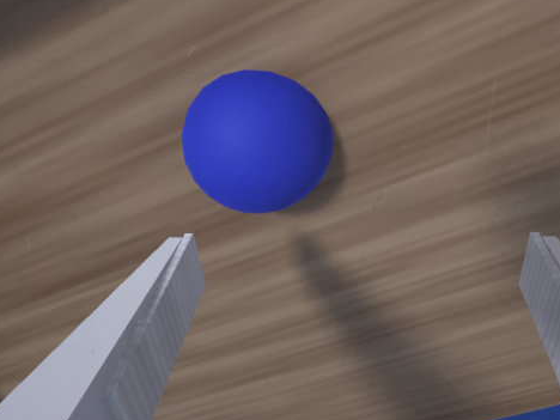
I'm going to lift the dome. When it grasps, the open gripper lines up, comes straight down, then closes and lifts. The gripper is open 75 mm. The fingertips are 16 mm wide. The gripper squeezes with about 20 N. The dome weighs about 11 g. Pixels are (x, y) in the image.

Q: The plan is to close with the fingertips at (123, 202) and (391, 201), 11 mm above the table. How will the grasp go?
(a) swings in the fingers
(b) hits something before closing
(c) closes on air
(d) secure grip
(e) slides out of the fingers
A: e
